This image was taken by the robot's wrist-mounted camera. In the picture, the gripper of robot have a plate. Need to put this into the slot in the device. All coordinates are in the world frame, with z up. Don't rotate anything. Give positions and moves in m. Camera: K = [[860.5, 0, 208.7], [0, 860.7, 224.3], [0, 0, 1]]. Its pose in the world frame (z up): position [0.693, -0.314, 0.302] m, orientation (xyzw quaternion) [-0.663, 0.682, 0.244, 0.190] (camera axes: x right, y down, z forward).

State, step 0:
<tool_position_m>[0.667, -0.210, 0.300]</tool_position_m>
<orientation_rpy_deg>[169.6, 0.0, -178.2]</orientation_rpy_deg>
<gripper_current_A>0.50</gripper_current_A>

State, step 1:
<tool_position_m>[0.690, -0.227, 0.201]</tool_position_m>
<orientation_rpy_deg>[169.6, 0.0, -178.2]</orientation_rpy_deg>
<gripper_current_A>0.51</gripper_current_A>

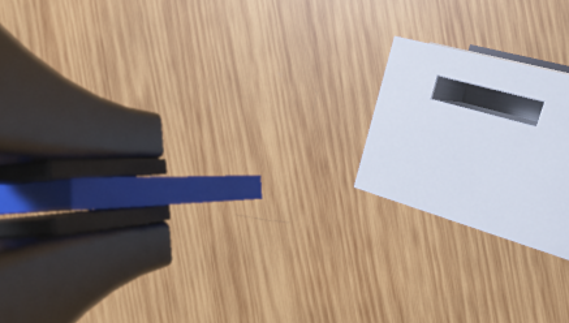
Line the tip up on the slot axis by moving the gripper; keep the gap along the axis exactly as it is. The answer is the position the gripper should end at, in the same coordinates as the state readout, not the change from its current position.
[0.704, -0.260, 0.201]
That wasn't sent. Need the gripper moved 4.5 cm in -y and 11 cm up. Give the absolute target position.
[0.690, -0.272, 0.311]
